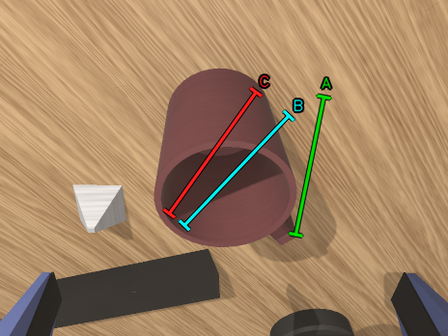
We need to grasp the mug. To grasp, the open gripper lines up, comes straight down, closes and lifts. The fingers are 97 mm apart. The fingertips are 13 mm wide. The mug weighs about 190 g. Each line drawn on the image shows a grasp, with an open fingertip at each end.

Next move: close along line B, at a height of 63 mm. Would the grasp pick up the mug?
Yes.
